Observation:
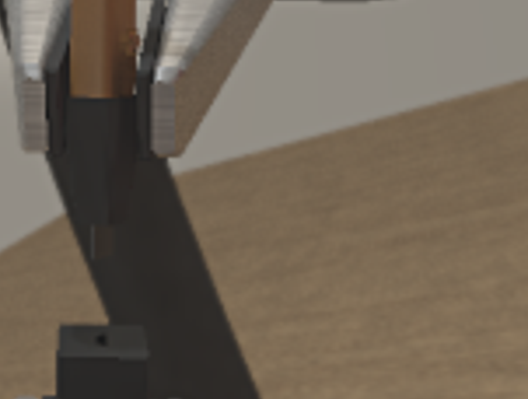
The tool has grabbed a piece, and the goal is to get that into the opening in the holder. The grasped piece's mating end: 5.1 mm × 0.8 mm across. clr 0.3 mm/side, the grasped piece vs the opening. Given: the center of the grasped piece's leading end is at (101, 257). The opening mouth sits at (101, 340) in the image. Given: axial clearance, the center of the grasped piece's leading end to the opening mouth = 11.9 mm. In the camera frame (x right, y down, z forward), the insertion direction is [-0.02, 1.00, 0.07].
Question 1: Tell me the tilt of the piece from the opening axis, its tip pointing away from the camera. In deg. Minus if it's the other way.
+1

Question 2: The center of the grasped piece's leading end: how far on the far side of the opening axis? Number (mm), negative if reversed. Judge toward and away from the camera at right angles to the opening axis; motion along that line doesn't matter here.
-1.6

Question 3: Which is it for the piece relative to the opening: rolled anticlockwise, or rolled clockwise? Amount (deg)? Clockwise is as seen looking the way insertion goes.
Unclear from this view: probably between 61° clockwise and 18° clockwise. I'd look again from closer, or from another side.
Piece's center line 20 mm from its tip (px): (102, 110)
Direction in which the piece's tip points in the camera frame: [-0.01, 1.00, 0.07]
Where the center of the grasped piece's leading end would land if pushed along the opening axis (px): (99, 343)
